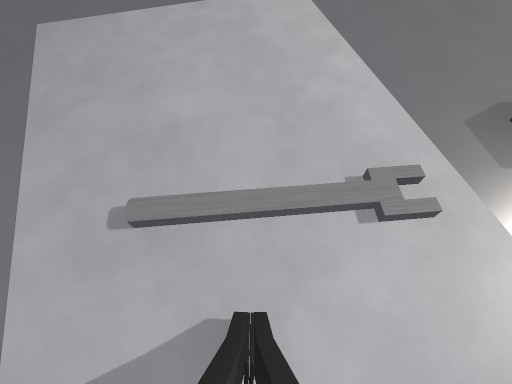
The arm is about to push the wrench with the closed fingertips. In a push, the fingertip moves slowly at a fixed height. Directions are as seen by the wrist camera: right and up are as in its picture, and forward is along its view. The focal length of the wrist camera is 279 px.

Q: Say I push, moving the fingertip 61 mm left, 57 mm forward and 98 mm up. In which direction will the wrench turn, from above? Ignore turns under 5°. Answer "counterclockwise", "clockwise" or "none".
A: clockwise

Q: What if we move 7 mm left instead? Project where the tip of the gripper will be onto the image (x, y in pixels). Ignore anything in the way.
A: [238, 327]

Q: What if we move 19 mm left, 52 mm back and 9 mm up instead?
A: [195, 371]

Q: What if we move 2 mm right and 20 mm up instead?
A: [253, 291]
